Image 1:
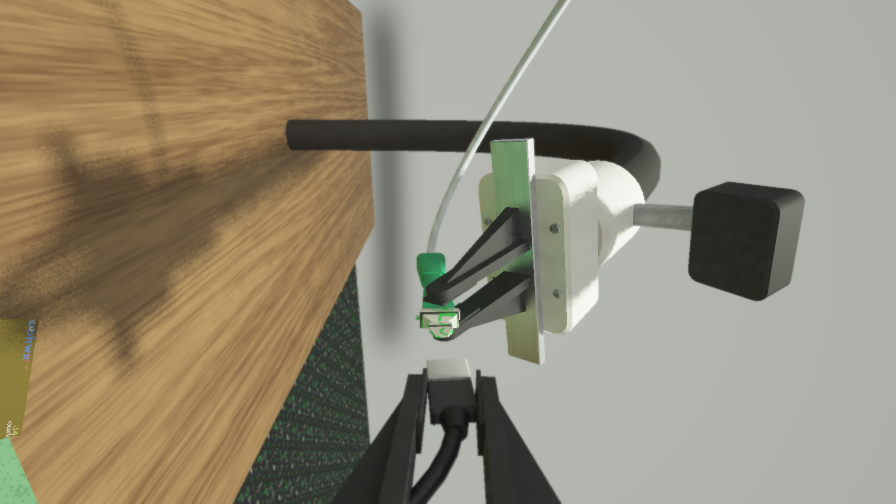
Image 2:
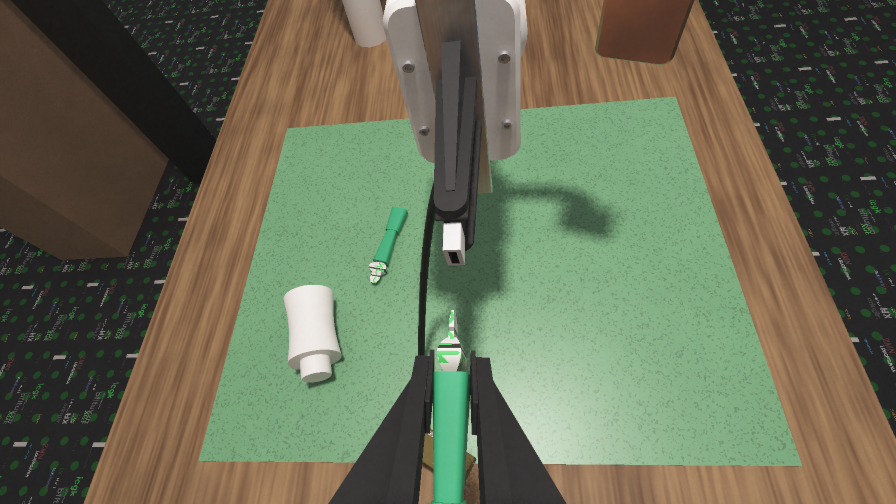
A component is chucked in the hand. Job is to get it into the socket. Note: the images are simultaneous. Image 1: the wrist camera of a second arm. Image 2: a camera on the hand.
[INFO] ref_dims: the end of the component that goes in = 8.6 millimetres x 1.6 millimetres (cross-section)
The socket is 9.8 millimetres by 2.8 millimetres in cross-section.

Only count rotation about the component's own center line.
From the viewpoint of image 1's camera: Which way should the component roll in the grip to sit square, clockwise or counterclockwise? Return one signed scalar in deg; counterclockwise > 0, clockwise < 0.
8
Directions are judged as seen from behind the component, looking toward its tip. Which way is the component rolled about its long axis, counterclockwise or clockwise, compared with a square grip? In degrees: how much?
counterclockwise, 8 deg
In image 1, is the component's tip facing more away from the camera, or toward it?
toward
